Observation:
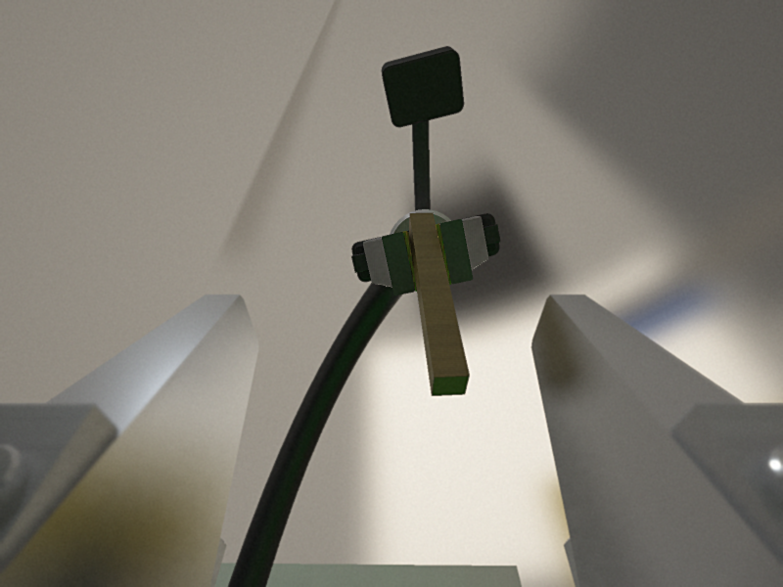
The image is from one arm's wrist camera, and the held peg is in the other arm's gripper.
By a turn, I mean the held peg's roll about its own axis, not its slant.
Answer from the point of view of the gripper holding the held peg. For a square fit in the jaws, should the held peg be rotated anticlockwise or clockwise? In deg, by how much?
12.3° clockwise

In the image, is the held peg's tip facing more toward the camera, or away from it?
Toward
